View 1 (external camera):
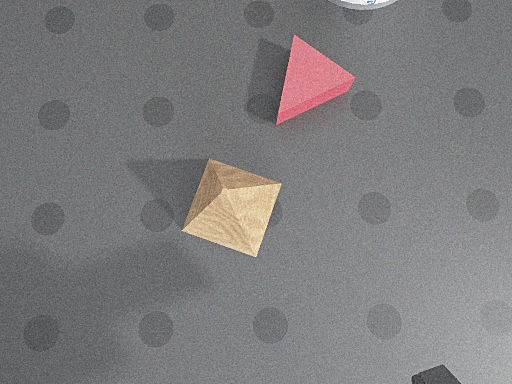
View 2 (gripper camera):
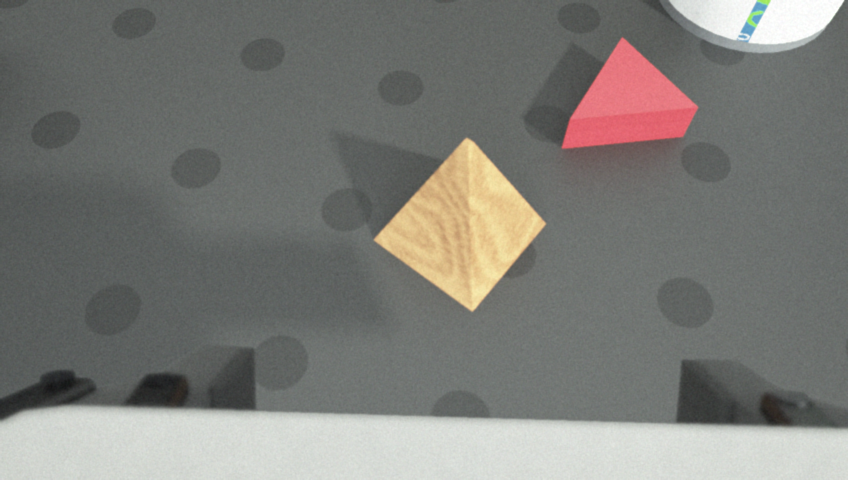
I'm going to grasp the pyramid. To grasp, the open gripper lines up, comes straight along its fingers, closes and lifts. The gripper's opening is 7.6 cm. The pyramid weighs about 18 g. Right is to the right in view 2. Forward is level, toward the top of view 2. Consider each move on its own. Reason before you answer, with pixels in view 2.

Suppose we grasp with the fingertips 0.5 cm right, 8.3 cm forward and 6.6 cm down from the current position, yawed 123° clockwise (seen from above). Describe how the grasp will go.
Open fingertips: [392, 293] and [523, 129]
Their height above the table: 1.4 cm
Way in: clear.
The fingers overlap it by 2.1 cm from their tips.
Width at the pads: 3.4 cm
Once gripped, the pads press on it about 20° from head-on.
Weight: about 18 g
Center of mass: [461, 211]
The pads can hold that.
Answer: It's held firmly, and lifts cleanly.

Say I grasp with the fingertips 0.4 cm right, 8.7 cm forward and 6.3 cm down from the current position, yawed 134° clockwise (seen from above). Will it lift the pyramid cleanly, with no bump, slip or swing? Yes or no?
Open fingertips: [374, 262] and [540, 125]
Their height above the table: 1.7 cm
Way in: clear.
The fingers overlap it by 1.6 cm from their tips.
Width at the pads: 3.2 cm
Once gripped, the pads press on it about 20° from head-on.
Weight: about 18 g
Center of mass: [461, 211]
The pads can hold that.
Answer: Yes

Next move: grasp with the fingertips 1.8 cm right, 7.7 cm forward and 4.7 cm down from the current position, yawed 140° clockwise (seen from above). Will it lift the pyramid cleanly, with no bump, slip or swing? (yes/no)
Open fingertips: [410, 259] and [602, 125]
Their height above the table: 3.3 cm
Way in: clear.
The fingers overlap it by 2.1 cm from their tips.
Width at the pads: 2.0 cm
Once gripped, the pads press on it about 25° from head-on.
Weight: about 18 g
Center of mass: [461, 211]
The pads can hold that.
Answer: yes

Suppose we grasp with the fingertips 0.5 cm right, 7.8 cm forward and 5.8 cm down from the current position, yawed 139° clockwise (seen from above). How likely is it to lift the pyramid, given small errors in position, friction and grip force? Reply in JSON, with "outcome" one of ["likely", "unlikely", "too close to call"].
Open fingertips: [368, 276] and [553, 143]
Their height above the table: 2.2 cm
Way in: clear.
The fingers overlap it by 2.2 cm from their tips.
Width at the pads: 2.8 cm
Once gripped, the pads press on it about 25° from head-on.
Weight: about 18 g
Center of mass: [461, 211]
The pads can hold that.
Answer: {"outcome": "likely"}
